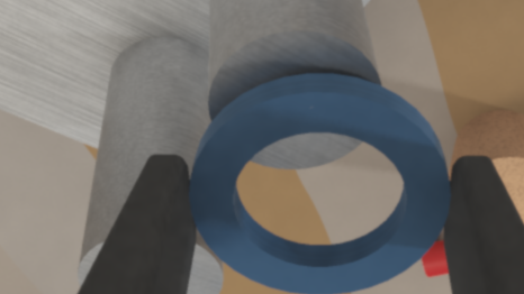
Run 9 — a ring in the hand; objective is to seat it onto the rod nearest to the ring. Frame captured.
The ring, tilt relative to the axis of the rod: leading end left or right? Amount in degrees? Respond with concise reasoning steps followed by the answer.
Leading end at (320, 183)
10 mm back along its center line: (319, 225)
If it were straight, that would be at (325, 230)
The difference has a component of 5.4 px left
At about 6.83 px/mm, that's 5.4 / 6.83 = 0.8 mm
Its tail end leans asin(0.8 / 10) = 5° that way, so its leading end points right
=> 5 deg right

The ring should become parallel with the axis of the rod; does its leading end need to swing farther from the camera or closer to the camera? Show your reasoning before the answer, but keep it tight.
If it were straight, the ring would be seen about 45° from end-on
It's seen about 38° from end-on
Its tail end leans 45 - 38 = 7° closer to the camera, so its leading end points farther from the camera
=> closer

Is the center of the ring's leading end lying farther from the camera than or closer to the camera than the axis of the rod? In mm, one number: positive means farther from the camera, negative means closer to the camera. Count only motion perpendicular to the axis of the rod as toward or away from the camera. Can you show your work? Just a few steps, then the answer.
Leading end at (320, 183), rod at (296, 105)
Gap along the axis ≈ 3.0 mm
Pushed straight on, it lands at (318, 170)
Its miss has a component of 66.4 px farther from the camera
Scale that way ≈ 4.96 px/mm
Offset = 66.4 / 4.96 = 13.4 mm
=> 13.4

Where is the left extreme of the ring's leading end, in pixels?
(196, 191)

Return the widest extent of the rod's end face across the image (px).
174

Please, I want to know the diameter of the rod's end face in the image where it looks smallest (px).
138

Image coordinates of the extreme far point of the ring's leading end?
(328, 272)

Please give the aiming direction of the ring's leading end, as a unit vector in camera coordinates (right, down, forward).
[0.00, -0.65, 0.76]

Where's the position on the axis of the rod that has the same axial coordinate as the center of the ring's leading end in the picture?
(297, 118)
